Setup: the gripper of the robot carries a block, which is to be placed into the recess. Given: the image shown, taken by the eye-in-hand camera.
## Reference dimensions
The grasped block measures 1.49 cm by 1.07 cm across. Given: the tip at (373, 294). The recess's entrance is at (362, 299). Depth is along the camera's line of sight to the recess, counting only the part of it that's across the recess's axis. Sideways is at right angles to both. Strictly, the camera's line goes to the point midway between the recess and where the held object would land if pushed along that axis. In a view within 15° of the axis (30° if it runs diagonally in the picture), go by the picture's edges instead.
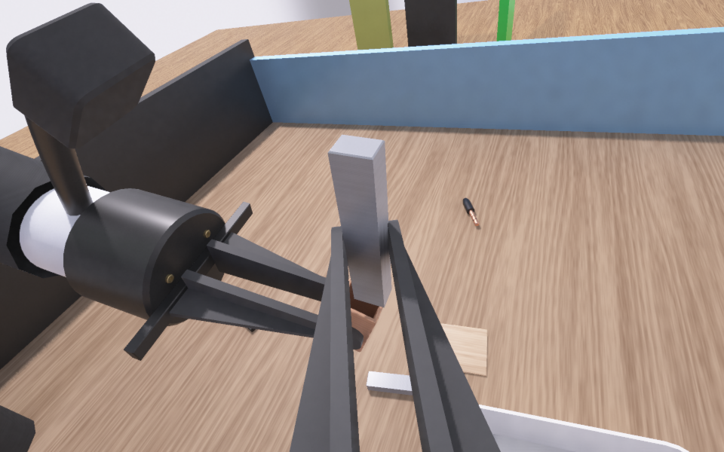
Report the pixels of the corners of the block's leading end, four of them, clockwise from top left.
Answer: (363, 282), (390, 290), (383, 307), (355, 298)

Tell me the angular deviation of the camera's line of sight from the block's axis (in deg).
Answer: 34 degrees

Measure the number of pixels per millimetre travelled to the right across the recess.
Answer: 2.0

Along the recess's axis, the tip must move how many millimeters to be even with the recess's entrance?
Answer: 8.0 mm

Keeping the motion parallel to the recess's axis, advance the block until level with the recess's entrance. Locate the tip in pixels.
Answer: (369, 302)

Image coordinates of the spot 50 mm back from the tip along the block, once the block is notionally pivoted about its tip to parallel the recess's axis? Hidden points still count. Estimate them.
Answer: (401, 231)

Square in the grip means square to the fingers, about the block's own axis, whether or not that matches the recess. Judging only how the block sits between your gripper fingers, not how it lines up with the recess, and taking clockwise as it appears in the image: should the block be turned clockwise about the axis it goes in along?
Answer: No

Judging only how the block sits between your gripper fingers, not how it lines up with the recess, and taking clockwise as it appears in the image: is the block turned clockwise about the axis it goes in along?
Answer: Yes

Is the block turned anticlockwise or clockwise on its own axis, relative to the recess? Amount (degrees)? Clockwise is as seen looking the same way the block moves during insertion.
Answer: 0 degrees
